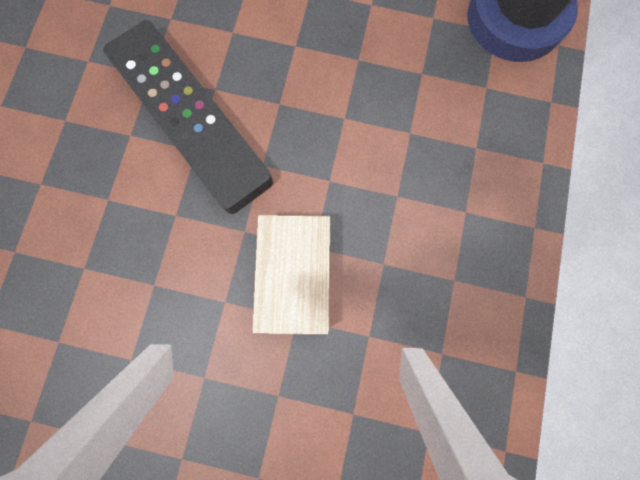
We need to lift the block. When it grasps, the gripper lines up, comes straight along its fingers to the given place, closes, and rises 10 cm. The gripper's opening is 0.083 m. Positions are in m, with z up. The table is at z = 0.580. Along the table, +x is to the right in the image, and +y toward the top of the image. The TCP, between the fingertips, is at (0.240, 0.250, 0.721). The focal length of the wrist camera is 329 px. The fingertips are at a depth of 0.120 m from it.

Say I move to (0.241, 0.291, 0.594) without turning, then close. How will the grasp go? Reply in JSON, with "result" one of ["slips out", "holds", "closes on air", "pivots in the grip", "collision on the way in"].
{"result": "holds"}

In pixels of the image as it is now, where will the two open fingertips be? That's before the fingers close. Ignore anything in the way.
(248, 271) and (356, 272)

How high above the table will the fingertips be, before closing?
0.014 m
